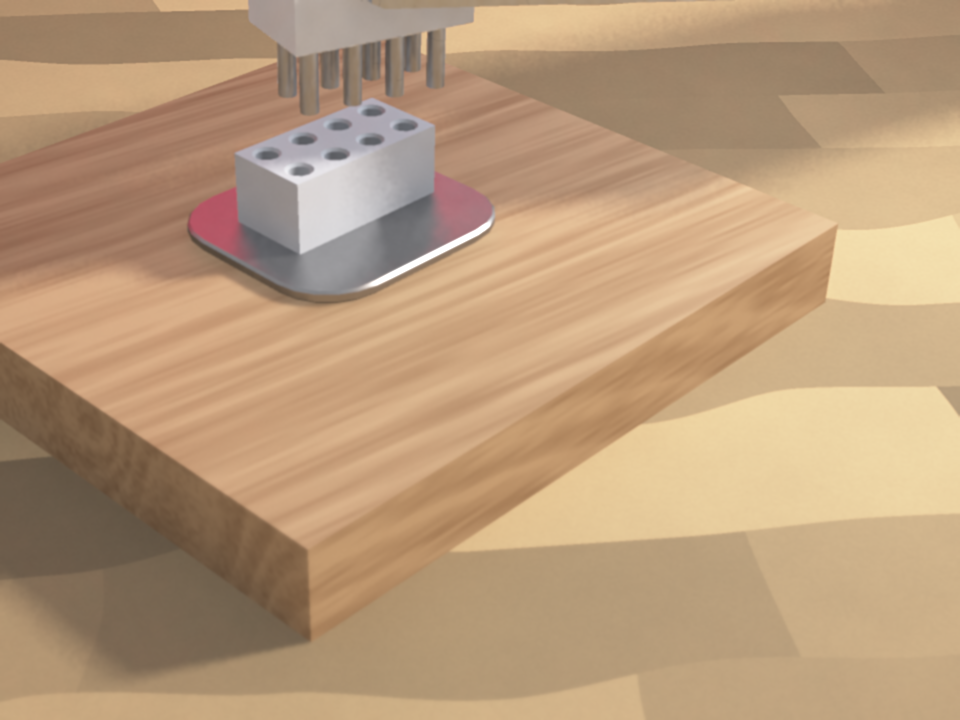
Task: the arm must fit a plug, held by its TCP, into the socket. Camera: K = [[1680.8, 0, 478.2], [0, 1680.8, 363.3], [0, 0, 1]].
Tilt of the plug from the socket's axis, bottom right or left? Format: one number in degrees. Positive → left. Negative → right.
+1
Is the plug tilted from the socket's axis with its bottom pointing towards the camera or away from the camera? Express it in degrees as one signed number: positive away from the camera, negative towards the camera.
-1
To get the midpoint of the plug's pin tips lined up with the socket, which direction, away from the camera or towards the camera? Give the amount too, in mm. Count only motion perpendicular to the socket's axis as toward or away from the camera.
5.3 mm towards
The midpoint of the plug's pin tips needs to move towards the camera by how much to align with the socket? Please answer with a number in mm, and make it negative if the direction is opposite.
+5.3
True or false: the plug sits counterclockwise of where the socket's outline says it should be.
False.
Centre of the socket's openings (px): (336, 139)
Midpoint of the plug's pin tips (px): (362, 89)
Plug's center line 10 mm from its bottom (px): (362, 33)
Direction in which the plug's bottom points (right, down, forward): [-0.04, 0.84, 0.54]
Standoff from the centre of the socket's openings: 6.6 mm
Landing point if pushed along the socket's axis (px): (362, 125)
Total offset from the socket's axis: 6.9 mm
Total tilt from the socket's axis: 1 degree
